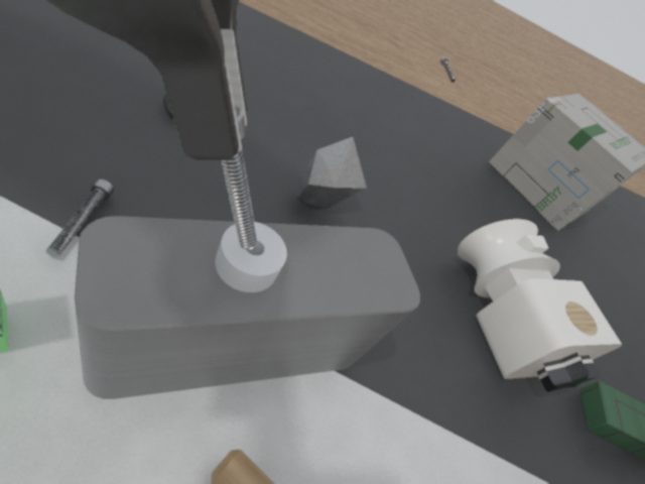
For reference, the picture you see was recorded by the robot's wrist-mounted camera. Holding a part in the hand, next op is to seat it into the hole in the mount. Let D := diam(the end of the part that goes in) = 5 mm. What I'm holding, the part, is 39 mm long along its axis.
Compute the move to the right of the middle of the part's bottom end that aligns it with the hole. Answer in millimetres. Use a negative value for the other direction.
+2.0
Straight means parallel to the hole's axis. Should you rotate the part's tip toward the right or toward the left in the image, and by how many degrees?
Toward the left, 22°
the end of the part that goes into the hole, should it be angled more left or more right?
left
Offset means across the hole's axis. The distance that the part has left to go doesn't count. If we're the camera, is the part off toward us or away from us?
toward us
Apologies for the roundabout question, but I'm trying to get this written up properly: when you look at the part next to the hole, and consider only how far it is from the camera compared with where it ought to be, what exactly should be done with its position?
Move it farther from the camera
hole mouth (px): (255, 247)
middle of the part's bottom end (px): (248, 243)
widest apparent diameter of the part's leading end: 18 px
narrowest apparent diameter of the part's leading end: 13 px
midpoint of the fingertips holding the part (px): (219, 137)
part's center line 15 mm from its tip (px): (240, 202)
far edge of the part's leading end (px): (251, 237)
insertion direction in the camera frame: [-0.37, 0.59, 0.72]
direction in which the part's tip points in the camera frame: [0.00, 0.66, 0.75]
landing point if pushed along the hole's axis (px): (245, 250)
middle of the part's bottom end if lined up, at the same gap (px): (257, 241)
